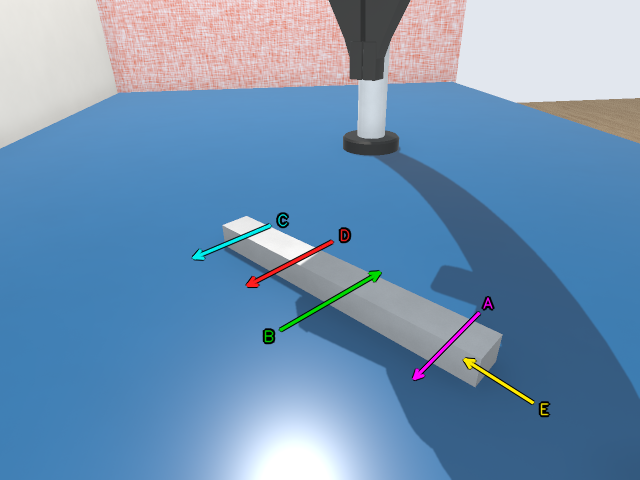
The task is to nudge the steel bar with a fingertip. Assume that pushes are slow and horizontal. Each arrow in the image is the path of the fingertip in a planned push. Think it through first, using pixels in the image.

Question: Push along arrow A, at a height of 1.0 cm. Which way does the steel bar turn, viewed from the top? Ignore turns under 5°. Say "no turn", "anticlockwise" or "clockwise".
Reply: Center of mass: (331, 279)
Path: (478, 313) to (414, 378)
Looking along the push, its line passes 9.9 cm left of the center of mass.
Pushing on the left turns it clockwise.
Answer: clockwise
